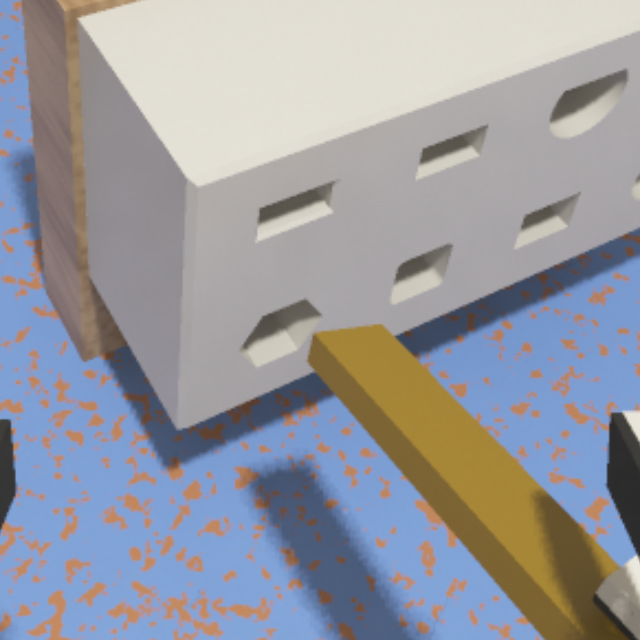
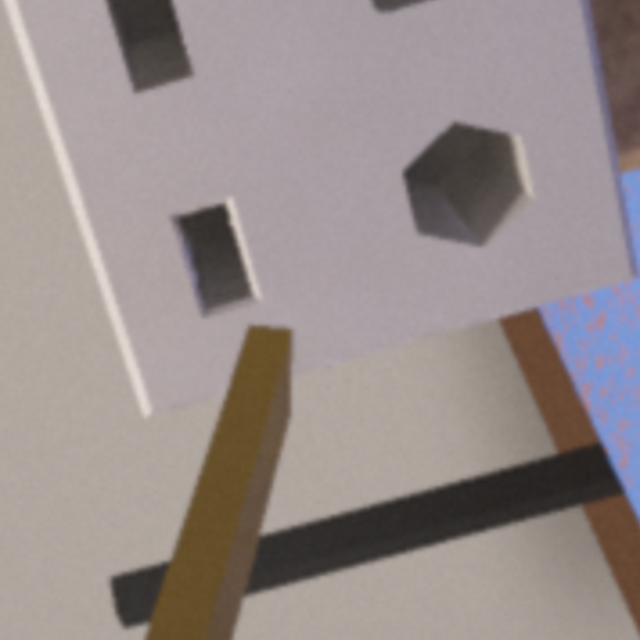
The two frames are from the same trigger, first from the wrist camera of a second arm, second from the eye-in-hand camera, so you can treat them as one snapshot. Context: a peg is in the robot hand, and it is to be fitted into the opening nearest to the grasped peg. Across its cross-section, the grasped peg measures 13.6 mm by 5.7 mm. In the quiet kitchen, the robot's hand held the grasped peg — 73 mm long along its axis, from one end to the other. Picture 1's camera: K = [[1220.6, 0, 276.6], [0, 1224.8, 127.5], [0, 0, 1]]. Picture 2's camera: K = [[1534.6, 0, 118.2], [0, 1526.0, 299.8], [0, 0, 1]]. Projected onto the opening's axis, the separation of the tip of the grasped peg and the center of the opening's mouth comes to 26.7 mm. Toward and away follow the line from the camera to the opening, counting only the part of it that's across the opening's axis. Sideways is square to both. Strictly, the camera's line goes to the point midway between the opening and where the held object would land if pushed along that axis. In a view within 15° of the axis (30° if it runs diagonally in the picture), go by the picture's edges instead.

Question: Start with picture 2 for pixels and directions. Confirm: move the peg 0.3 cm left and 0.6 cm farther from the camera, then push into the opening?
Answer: Not yet. That move goes the wrong way. Swing the peg's tail end 17 deg right and 3 deg closer to the camera, pivoting on its leading end. Roll it 16 deg counterclockwise, as seen from its tail end. Move the peg 0.3 cm left and 0.6 cm closer to the camera. Then slide it straight in.
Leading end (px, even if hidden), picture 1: (343, 341)
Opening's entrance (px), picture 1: (297, 210)
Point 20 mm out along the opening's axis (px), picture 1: (356, 288)
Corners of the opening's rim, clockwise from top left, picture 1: (262, 210), (335, 182), (331, 210), (259, 238)
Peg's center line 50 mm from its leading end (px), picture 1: (526, 540)
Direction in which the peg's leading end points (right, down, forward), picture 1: [-0.46, -0.41, 0.79]
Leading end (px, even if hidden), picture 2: (270, 369)
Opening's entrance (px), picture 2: (216, 258)
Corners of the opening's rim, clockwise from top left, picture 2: (176, 218), (227, 203), (255, 298), (205, 312)
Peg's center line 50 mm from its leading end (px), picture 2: (195, 624)
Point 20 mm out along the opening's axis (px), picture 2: (230, 312)
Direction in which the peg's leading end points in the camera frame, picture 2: [0.24, -0.49, 0.84]
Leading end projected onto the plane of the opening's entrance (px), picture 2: (247, 291)
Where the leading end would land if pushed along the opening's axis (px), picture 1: (266, 232)
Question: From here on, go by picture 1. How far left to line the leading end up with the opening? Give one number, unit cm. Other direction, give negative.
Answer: -0.7
